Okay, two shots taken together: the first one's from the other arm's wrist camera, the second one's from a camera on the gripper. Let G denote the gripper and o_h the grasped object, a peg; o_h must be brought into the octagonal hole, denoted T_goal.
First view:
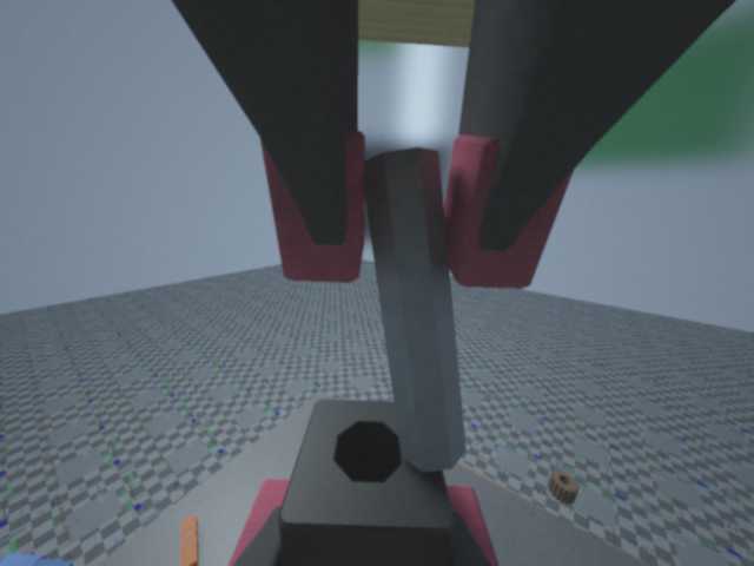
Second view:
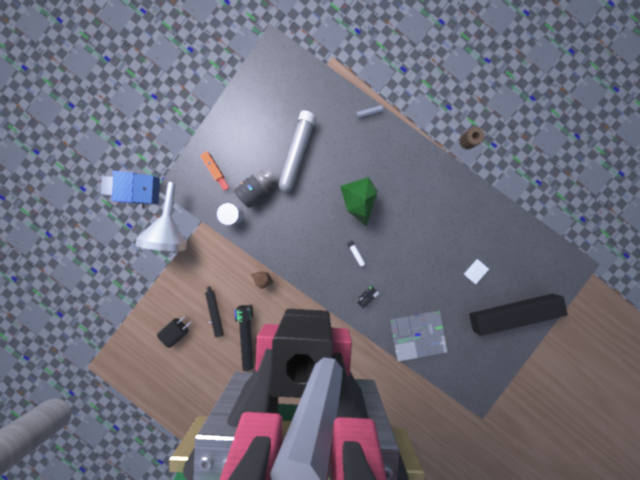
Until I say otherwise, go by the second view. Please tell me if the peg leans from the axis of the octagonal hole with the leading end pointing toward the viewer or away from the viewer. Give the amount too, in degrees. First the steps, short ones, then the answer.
If it were straight, the peg would be seen about 32° from end-on
It's seen about 26° from end-on
Its back end leans 32 - 26 = 6° toward the viewer, so its leading end points away from the viewer
Answer: Away, 6°

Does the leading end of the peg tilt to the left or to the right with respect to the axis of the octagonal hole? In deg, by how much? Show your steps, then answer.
Leading end at (328, 372)
30 mm back along its center line: (309, 444)
If it were straight, that would be at (333, 464)
The difference has a component of 25.0 px to the left
At about 4.94 px/mm, that's 25.0 / 4.94 = 5.1 mm
Its back end leans asin(5.1 / 30) = 10° that way, so its leading end points to the right
Answer: Right, 10°

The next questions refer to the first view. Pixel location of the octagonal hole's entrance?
(369, 447)

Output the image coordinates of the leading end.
(431, 443)

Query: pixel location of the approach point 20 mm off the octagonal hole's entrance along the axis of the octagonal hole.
(373, 325)

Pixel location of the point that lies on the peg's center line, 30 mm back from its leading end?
(407, 241)

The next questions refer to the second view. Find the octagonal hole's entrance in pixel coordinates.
(301, 368)

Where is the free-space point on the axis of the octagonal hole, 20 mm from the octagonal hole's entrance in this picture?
(294, 417)

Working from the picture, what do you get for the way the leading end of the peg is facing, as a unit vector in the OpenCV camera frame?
[0.17, 0.09, 0.98]

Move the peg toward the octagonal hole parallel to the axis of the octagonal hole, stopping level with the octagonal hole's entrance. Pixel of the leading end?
(328, 370)

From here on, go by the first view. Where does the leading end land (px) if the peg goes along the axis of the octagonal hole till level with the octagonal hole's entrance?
(430, 449)

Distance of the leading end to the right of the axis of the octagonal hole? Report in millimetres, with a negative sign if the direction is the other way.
9.1

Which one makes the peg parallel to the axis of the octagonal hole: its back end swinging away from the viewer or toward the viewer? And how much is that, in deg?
Toward, 5°
